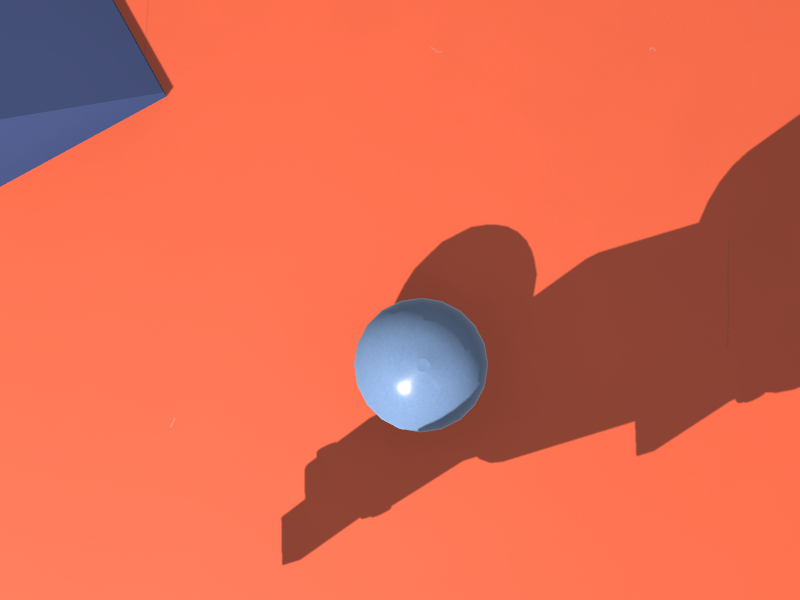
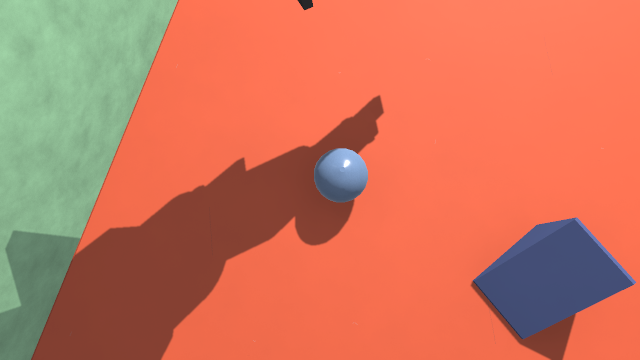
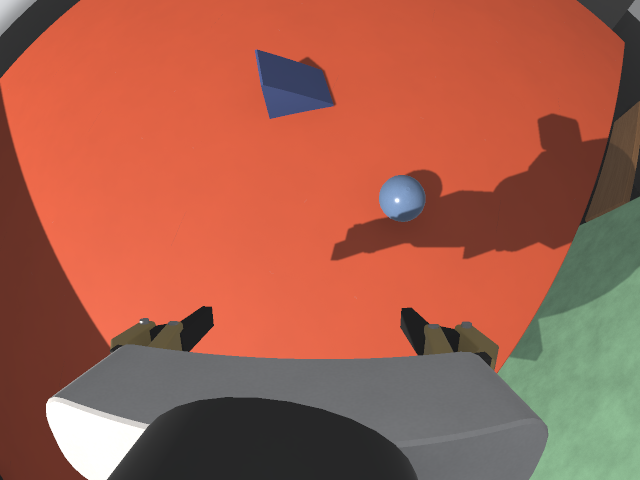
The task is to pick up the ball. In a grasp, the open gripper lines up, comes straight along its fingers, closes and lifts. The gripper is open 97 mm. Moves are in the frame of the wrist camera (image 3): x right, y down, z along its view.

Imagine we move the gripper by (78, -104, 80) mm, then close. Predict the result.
The fingers miss it, and close on air.
